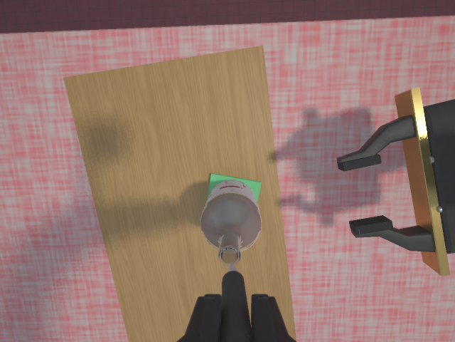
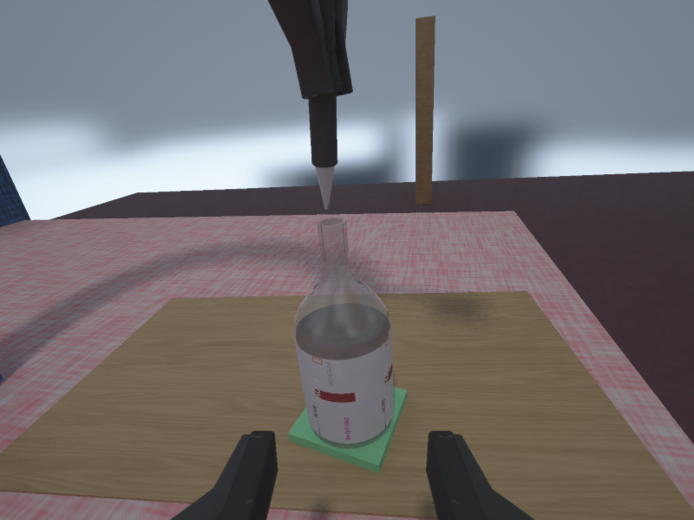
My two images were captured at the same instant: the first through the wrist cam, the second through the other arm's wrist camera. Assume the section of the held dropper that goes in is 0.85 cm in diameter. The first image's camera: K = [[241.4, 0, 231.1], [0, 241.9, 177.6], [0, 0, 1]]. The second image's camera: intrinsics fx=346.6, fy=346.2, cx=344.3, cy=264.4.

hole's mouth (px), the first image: (229, 255)
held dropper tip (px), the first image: (232, 263)
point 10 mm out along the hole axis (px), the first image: (229, 264)
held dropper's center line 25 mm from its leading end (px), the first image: (233, 286)
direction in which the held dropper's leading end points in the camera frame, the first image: [-0.02, -0.09, 1.00]
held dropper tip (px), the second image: (326, 208)
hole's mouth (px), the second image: (331, 221)
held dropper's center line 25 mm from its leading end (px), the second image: (324, 152)
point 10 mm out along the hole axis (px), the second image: (329, 200)
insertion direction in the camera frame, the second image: [0.08, 0.91, 0.41]
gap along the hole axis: 6.7 mm
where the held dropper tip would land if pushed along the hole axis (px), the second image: (327, 222)
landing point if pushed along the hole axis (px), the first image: (232, 257)

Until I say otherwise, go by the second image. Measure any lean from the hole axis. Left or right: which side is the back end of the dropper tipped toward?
Right

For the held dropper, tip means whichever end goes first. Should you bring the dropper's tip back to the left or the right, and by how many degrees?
The right, 4°

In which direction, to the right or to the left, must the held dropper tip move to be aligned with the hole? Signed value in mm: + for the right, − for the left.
1.7

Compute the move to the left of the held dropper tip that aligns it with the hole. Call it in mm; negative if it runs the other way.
-1.7

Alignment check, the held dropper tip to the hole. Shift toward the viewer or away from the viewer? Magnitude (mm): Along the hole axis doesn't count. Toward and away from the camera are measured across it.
away, 1.2 mm

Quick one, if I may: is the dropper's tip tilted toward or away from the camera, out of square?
Away

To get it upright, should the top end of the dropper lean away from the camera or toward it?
away

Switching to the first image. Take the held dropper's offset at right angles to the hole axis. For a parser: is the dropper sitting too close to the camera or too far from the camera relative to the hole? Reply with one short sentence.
It is too far from the camera.

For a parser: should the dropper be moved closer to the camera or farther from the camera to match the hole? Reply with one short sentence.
It should be moved closer to the camera.
